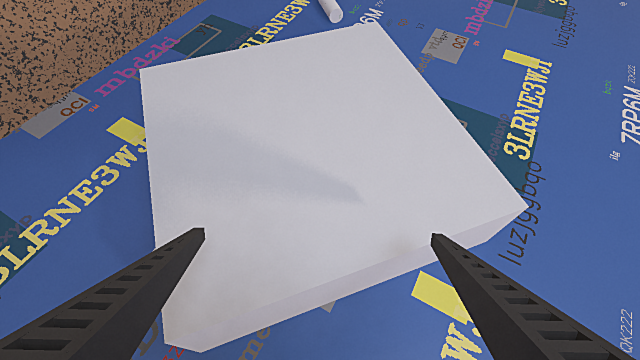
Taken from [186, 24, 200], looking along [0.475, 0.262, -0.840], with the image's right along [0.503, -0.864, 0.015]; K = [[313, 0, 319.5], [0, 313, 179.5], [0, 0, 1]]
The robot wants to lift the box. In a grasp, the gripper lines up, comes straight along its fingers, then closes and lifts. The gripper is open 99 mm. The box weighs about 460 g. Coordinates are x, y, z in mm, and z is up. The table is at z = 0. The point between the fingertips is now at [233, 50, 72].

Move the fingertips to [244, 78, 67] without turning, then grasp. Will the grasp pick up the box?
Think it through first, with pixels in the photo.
Open fingertips: [179, 192] and [381, 197]
Their height above the table: 67 mm
Way in: clear.
Between the pads: nothing. They close 19 mm to the side of it.
Answer: No.
